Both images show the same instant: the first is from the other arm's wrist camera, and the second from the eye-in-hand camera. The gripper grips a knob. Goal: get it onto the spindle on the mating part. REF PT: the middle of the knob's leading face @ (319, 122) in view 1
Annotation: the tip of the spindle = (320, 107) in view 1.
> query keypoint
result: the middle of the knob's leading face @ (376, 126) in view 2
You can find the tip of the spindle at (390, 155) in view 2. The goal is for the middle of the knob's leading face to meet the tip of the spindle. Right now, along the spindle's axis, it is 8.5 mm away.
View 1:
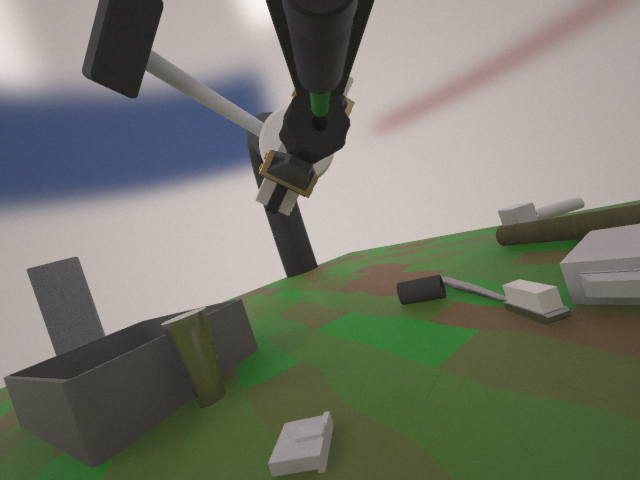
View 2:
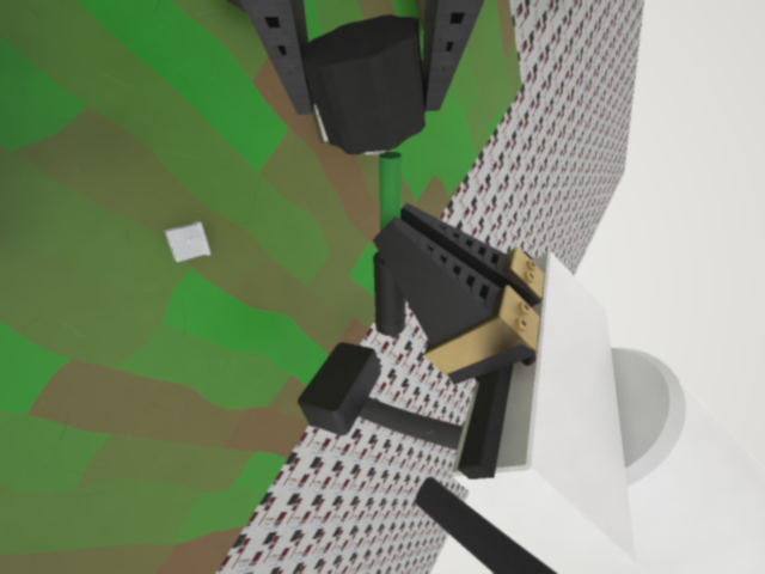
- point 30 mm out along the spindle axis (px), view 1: (320, 123)
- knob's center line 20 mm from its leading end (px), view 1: (309, 133)
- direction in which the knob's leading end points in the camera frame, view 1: [0.29, 0.11, -0.95]
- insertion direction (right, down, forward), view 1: [0.00, 0.18, -0.98]
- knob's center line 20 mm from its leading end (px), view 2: (361, 53)
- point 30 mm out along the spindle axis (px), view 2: (389, 41)
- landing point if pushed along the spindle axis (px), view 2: (377, 153)
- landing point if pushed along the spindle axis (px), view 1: (319, 118)
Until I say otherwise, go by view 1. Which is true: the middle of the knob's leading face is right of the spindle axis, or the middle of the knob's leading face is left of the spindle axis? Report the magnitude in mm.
left, 0.2 mm
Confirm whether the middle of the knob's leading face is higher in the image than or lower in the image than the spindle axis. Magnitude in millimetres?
lower, 4.4 mm
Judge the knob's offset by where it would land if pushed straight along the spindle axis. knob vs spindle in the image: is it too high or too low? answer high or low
low
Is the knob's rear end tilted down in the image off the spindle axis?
yes
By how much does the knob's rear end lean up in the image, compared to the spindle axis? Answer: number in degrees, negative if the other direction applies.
-4
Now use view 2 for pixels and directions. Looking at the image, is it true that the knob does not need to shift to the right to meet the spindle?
No
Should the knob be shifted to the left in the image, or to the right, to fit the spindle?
It should be shifted to the right.
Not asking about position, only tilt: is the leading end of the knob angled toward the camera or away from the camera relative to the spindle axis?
away
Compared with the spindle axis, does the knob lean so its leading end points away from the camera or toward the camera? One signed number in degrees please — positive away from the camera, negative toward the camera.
14
